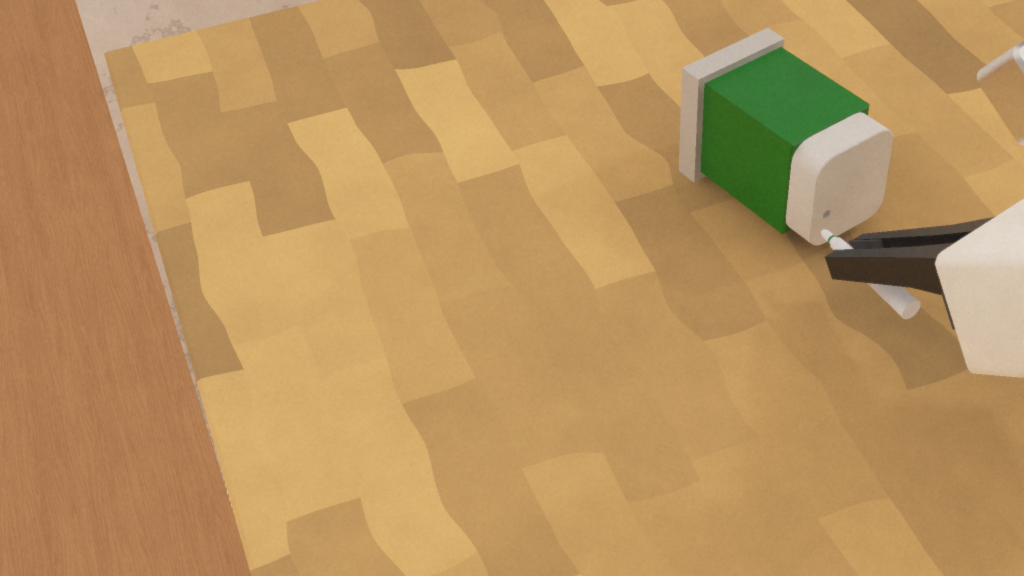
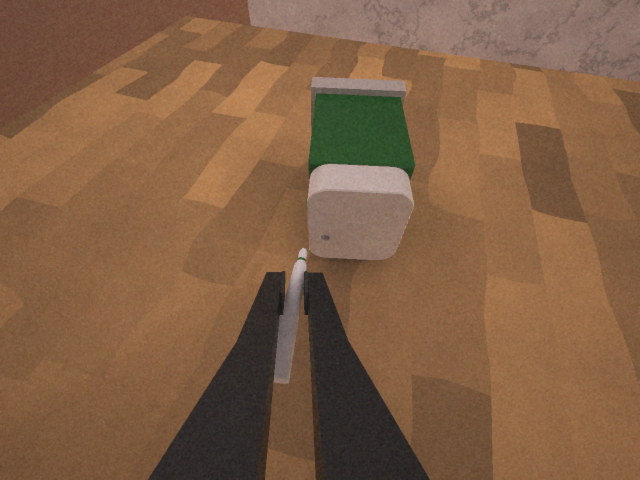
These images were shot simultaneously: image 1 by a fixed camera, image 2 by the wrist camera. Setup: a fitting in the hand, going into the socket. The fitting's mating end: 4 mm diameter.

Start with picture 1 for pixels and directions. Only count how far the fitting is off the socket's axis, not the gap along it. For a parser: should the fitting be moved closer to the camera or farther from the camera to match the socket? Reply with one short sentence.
It should be moved farther from the camera.
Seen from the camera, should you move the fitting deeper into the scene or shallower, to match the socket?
Deeper
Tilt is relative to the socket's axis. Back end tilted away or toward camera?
toward
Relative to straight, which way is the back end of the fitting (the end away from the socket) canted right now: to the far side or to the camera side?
Camera side
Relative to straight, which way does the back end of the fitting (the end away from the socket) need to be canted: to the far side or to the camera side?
Far side
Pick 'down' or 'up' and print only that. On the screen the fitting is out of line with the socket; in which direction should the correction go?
up
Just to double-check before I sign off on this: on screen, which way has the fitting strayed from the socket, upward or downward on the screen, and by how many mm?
Downward, 7.0 mm
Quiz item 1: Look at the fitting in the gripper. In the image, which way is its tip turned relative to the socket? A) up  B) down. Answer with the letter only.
A
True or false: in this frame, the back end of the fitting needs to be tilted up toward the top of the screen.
True
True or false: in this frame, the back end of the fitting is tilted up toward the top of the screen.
False
